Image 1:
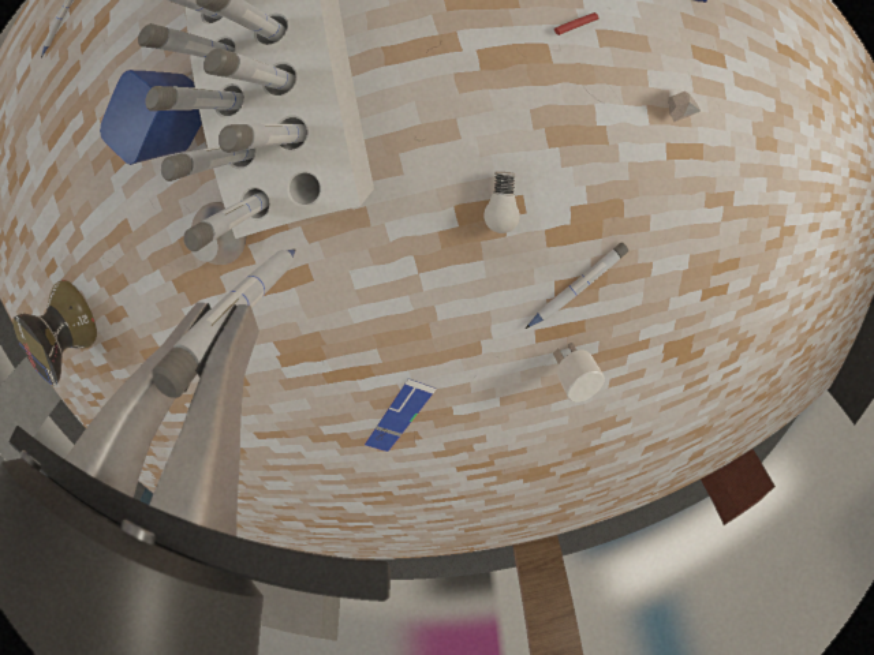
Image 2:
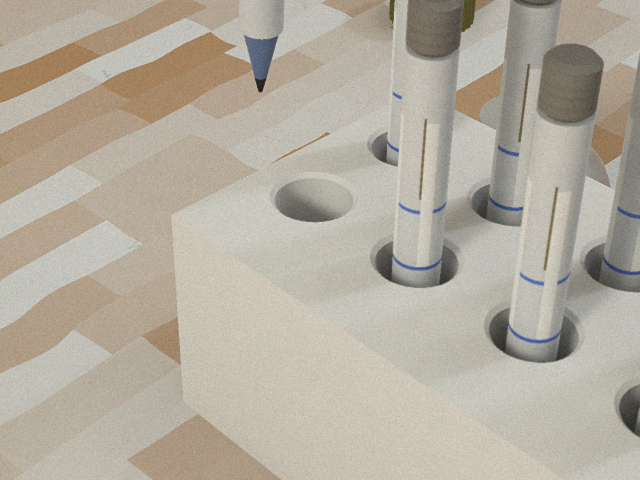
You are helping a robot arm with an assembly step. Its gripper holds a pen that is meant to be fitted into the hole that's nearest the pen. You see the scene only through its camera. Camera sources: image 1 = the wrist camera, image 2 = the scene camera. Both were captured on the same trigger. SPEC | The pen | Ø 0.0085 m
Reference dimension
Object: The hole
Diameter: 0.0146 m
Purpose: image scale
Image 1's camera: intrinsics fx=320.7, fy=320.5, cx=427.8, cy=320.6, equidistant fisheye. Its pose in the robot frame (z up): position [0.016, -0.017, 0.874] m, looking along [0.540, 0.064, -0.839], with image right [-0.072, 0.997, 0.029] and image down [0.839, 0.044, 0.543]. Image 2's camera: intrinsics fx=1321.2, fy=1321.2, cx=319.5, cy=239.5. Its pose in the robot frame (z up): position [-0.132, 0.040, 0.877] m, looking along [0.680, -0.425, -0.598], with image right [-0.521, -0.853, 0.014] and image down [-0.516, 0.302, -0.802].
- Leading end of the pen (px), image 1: (295, 249)
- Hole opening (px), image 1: (304, 189)
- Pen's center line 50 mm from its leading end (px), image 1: (243, 297)
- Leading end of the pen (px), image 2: (260, 91)
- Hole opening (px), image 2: (313, 196)
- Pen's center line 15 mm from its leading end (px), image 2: (261, 24)
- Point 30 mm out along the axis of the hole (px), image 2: (315, 52)
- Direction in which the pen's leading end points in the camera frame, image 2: [-0.04, 0.76, 0.65]
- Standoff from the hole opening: 8.6 mm
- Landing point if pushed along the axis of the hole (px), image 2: (260, 128)
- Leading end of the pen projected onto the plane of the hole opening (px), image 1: (301, 243)
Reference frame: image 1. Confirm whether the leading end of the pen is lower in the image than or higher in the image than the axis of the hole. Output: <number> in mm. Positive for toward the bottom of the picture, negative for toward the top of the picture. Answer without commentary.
+25.2
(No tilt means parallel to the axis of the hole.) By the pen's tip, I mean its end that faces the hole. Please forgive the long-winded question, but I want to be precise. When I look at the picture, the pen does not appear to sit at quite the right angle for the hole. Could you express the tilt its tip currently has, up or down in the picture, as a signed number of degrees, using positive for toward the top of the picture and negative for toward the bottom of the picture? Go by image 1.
-3.9°
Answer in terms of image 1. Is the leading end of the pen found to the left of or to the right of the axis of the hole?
Left
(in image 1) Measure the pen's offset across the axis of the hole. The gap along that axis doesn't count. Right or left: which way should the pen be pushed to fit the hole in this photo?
It should be pushed to the right.
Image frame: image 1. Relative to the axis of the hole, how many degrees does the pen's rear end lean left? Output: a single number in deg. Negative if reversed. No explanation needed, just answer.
-0.9
